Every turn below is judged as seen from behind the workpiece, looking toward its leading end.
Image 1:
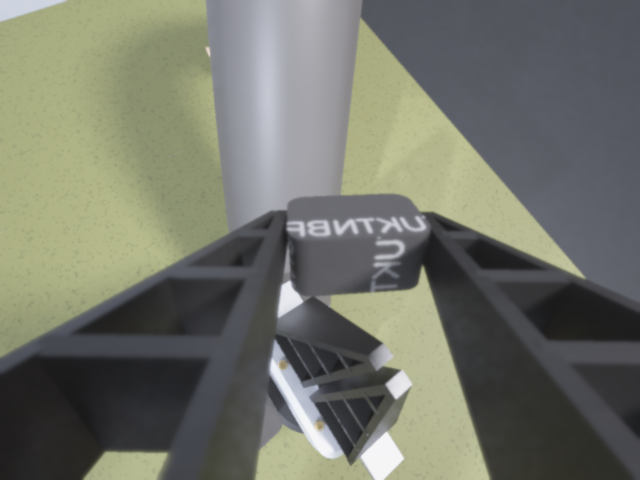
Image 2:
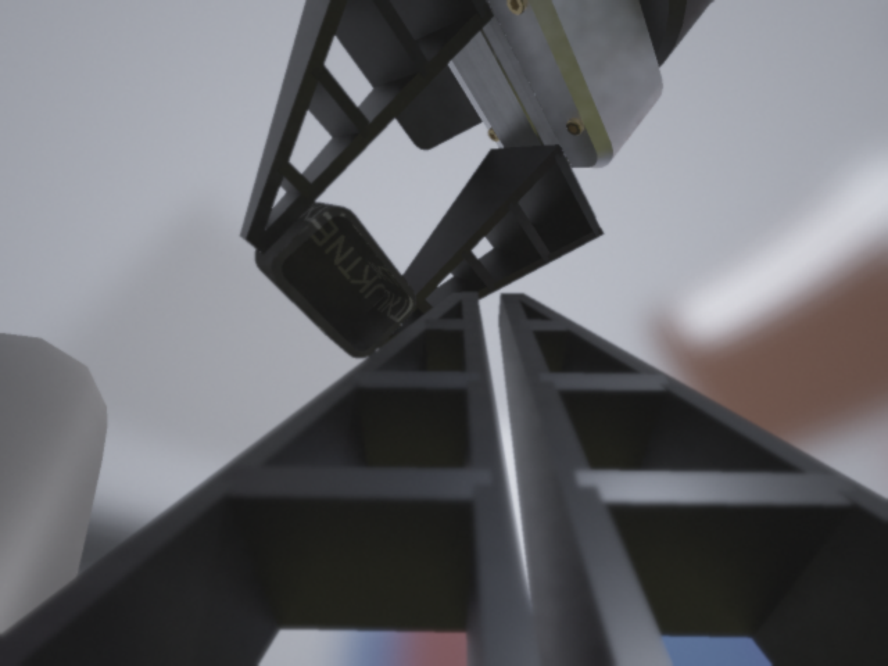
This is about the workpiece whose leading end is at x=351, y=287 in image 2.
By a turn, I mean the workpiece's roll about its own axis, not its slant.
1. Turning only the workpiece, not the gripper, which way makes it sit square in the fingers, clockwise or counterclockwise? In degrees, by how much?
7 degrees clockwise
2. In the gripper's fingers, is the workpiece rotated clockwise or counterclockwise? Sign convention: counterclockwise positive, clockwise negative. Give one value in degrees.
7
